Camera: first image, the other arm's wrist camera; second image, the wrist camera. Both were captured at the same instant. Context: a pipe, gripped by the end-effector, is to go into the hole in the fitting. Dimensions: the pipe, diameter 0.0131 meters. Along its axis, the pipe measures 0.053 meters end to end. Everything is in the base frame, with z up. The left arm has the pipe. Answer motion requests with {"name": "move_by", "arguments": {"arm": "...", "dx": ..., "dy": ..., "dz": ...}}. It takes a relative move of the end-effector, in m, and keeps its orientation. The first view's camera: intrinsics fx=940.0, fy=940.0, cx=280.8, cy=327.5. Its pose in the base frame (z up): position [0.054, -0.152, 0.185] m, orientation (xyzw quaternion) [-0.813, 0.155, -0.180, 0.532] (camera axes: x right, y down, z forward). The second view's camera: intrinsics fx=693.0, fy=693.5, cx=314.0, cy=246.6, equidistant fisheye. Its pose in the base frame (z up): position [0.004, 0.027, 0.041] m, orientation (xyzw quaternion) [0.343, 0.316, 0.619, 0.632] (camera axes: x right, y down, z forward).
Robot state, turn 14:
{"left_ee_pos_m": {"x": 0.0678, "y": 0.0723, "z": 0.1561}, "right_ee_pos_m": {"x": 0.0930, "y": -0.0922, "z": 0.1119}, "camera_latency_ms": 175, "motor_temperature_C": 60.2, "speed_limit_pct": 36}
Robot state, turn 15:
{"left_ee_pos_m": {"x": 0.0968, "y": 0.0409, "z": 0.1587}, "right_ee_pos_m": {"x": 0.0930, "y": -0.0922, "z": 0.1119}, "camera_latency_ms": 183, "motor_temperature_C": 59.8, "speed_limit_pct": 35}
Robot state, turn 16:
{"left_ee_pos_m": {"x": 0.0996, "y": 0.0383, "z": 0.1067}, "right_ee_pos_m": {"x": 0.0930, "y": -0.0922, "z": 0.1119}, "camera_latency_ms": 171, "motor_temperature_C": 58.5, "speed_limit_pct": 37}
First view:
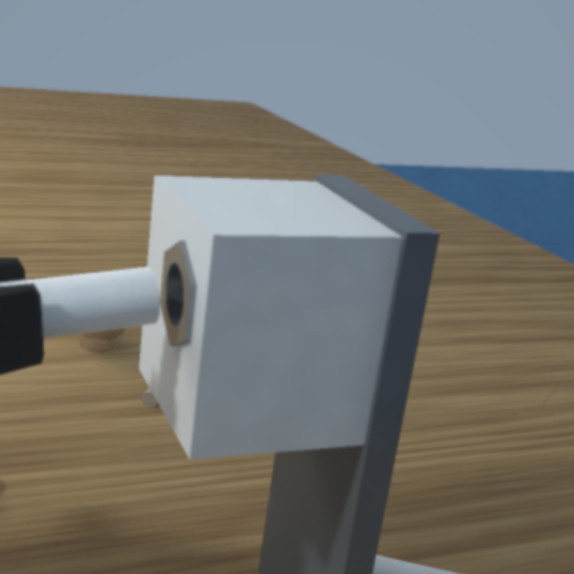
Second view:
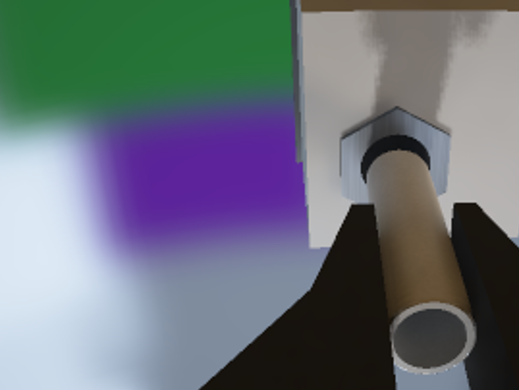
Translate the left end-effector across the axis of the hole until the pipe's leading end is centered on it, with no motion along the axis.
{"name": "move_by", "arguments": {"arm": "left", "dx": 0.0000, "dy": 0.0004, "dz": 0.0000}}
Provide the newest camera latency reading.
171 ms
